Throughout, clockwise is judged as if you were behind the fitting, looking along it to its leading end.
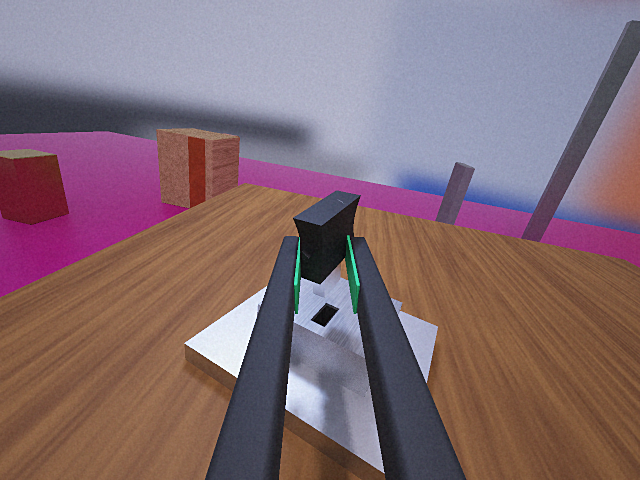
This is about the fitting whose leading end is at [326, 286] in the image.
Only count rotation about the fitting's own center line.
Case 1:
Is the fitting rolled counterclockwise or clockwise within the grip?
clockwise
